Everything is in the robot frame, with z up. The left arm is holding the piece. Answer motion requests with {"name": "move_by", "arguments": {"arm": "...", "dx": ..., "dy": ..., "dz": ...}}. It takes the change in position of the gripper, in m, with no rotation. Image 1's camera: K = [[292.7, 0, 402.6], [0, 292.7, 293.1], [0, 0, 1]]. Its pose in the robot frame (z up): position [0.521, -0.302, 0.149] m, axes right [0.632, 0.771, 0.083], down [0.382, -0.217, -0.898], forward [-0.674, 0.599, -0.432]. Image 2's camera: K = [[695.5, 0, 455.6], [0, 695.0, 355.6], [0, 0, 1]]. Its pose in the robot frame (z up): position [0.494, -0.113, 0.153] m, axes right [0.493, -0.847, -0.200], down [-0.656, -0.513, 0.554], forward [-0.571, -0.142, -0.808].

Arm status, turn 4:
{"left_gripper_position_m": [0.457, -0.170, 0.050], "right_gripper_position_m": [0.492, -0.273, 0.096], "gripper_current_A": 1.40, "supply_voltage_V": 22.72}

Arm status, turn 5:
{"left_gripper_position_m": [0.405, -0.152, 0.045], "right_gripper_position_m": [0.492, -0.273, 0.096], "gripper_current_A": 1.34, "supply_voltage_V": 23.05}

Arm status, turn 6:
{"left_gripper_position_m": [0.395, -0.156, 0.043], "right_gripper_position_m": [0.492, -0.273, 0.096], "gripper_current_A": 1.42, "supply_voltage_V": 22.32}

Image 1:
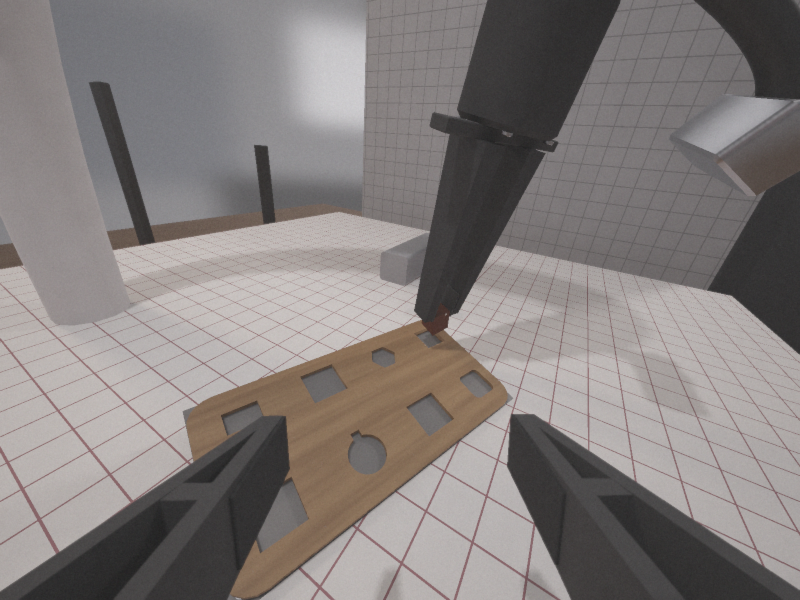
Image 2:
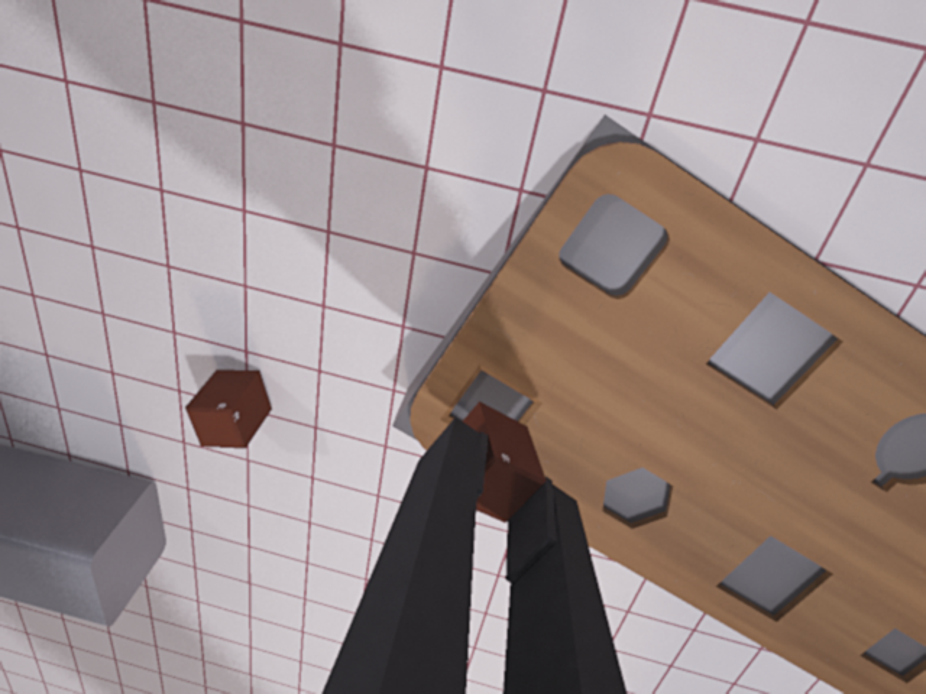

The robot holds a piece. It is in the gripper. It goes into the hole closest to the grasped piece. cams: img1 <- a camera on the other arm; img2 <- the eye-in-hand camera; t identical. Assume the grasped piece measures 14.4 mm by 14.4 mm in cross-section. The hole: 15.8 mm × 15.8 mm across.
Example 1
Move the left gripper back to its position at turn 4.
{"name": "move_by", "arguments": {"arm": "left", "dx": 0.062, "dy": -0.014, "dz": 0.007}}
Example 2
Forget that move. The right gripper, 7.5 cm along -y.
{"name": "move_by", "arguments": {"arm": "right", "dx": 0.000, "dy": -0.075, "dz": 0.000}}
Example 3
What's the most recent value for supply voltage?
22.32 V
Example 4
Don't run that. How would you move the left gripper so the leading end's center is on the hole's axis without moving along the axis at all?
{"name": "move_by", "arguments": {"arm": "left", "dx": 0.000, "dy": -0.001, "dz": 0.000}}
